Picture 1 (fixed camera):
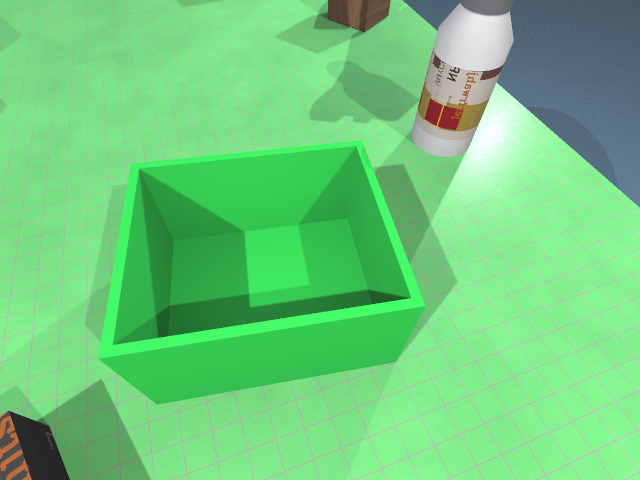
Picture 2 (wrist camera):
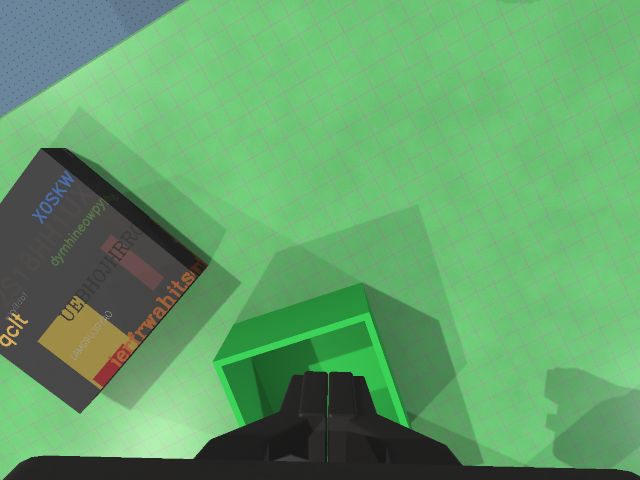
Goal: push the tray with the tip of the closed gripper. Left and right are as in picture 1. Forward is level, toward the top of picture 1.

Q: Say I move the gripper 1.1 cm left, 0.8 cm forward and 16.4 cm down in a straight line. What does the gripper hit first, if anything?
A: Nothing
